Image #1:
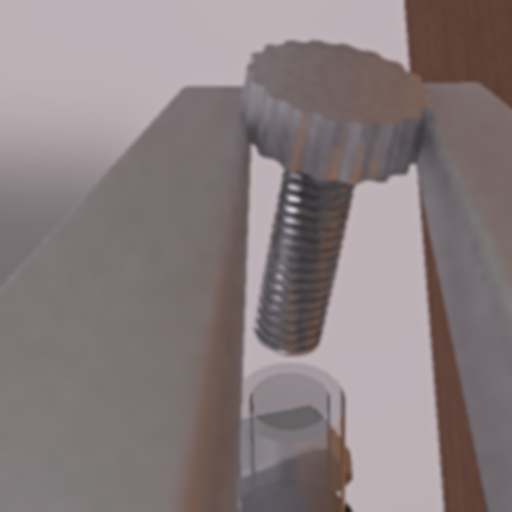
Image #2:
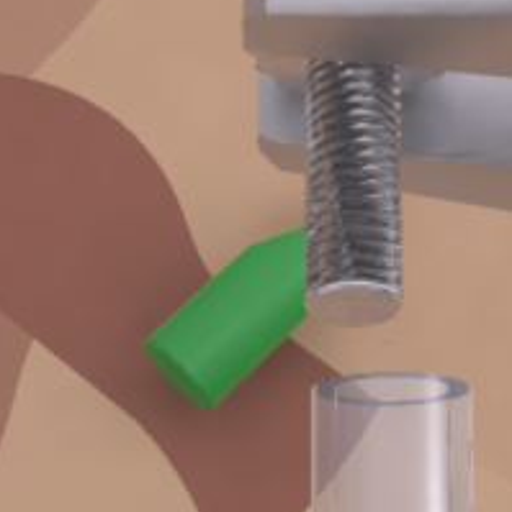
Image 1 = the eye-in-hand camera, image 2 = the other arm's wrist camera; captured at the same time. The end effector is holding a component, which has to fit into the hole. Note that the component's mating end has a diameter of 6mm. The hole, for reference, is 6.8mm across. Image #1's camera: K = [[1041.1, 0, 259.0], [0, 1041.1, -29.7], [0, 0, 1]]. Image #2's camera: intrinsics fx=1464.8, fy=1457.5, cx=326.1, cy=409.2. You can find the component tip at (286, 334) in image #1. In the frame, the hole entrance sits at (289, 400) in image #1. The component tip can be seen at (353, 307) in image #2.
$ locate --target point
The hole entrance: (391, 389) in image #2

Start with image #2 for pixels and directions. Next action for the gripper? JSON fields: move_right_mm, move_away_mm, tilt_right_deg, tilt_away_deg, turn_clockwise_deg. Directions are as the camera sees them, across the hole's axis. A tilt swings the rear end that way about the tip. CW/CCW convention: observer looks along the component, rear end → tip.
{"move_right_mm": 2.2, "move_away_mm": 0.2, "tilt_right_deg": 0, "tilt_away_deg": -10, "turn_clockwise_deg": 0}
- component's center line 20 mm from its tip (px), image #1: (330, 125)
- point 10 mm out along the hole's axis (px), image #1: (288, 300)
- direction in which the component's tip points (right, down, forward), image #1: [-0.16, 0.93, 0.33]
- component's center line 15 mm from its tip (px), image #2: (352, 94)
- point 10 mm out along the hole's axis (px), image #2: (390, 227)
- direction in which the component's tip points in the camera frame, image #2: [0.00, 0.93, -0.37]
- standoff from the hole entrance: 4.9 mm
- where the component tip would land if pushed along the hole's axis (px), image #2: (354, 389)
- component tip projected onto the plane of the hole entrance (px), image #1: (287, 382)
